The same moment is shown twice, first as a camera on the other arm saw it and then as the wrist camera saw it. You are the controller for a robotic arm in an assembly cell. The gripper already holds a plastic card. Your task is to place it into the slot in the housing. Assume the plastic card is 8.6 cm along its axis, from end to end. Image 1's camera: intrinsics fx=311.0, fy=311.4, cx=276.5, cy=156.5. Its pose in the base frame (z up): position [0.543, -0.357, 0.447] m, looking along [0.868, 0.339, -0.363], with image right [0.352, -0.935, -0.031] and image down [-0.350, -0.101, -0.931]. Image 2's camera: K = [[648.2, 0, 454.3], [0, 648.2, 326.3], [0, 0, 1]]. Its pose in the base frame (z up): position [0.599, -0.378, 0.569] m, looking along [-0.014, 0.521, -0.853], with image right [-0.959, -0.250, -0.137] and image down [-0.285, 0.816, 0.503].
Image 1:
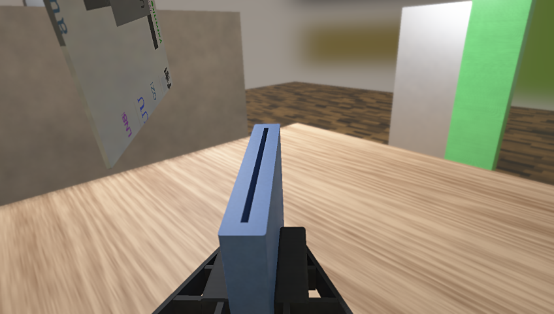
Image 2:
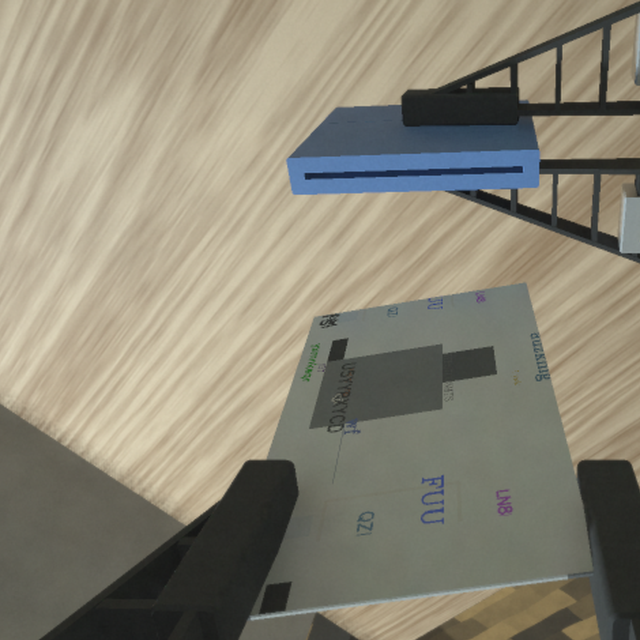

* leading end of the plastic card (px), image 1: x=149, y=115
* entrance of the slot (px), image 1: x=258, y=162
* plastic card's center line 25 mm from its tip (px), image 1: x=121, y=12
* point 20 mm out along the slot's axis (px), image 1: x=252, y=92
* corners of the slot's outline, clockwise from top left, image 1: x=264, y=128, x=268, y=128, x=248, y=220, x=240, y=220
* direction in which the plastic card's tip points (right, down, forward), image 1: [0.05, 0.86, 0.50]
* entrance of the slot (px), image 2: x=412, y=172
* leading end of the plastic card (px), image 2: x=419, y=300
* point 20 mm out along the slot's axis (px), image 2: x=402, y=200
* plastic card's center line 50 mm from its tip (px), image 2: x=411, y=429
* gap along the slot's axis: 15.0 mm
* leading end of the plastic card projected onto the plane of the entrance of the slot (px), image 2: x=424, y=274
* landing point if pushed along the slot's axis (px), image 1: x=161, y=165

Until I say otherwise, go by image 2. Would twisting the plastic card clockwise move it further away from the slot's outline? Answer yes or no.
No

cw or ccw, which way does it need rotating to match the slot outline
cw

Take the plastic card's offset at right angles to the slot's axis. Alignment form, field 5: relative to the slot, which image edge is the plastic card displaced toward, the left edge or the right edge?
Right edge

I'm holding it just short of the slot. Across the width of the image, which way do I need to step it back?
To the left.

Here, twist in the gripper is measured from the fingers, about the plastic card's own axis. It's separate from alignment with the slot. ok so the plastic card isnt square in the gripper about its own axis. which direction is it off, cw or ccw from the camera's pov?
ccw

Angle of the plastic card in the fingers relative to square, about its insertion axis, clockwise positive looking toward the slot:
-7°

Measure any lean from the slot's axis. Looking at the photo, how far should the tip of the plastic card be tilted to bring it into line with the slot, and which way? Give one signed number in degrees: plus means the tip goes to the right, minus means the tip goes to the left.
4°

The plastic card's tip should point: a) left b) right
b

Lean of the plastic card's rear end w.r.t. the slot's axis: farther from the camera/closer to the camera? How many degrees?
closer, 1°

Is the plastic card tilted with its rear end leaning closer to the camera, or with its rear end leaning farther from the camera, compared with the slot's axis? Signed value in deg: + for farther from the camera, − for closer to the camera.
-1

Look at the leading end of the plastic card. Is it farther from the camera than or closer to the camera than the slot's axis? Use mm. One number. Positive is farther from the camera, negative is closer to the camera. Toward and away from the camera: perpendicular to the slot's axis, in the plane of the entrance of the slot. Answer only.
26.3

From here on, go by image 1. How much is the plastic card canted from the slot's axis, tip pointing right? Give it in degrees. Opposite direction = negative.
1

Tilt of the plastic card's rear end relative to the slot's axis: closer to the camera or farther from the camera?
closer

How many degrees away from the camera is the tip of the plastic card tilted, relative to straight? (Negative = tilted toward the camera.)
4°
